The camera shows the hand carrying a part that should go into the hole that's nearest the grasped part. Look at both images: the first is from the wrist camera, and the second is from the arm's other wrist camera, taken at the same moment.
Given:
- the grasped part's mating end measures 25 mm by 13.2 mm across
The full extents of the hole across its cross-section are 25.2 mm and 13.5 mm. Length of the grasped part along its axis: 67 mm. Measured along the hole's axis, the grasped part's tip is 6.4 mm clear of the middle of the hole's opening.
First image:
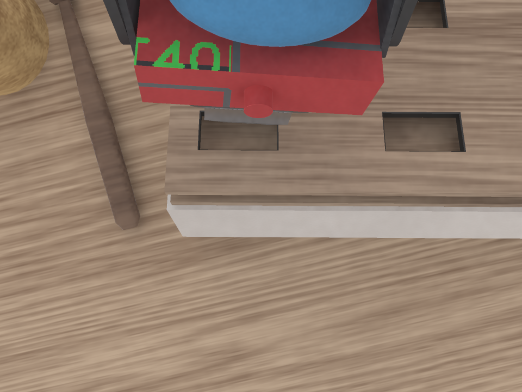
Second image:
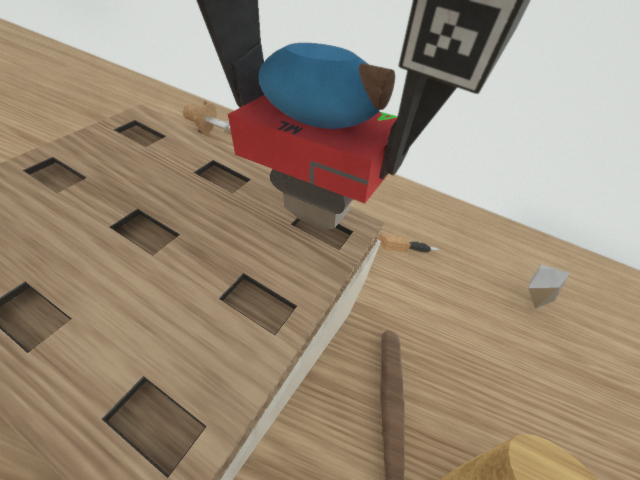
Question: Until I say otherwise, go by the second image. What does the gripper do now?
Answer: Swing the part's back end 6° to the right and 3° toward the viewer, pivoting on its tip. Shift the part 3 mm to the right and 2 mm away from the viewer. Then slide it straight in.
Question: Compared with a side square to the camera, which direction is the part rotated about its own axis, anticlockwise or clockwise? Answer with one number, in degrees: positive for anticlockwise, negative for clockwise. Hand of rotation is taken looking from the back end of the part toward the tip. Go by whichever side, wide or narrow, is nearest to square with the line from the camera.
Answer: -30
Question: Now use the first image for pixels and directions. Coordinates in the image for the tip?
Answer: (244, 112)
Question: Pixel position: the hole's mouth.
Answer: (238, 130)
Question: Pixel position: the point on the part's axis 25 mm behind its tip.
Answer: (252, 68)
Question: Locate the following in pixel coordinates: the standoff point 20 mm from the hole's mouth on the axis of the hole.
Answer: (235, 98)
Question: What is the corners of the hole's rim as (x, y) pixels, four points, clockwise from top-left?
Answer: (200, 111), (277, 112), (277, 149), (198, 149)
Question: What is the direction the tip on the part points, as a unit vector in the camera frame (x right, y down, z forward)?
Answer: [-0.11, 0.31, 0.94]
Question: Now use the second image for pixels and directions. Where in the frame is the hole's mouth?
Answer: (322, 227)
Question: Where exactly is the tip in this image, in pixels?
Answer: (316, 219)
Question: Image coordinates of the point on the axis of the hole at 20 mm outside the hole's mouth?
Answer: (327, 195)
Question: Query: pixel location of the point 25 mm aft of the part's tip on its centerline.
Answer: (317, 172)
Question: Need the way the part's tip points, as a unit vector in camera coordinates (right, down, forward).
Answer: [-0.02, 0.70, 0.72]
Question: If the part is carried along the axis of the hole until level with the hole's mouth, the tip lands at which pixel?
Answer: (315, 229)
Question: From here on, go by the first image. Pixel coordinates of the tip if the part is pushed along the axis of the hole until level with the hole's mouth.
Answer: (245, 122)
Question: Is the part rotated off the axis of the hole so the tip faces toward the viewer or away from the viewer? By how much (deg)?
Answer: 1° away
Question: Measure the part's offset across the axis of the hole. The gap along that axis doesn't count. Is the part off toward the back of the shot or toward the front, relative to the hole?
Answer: Toward the back
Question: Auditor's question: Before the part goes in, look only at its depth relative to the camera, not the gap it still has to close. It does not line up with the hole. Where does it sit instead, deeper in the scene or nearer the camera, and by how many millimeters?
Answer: Deeper in the scene, 3 mm
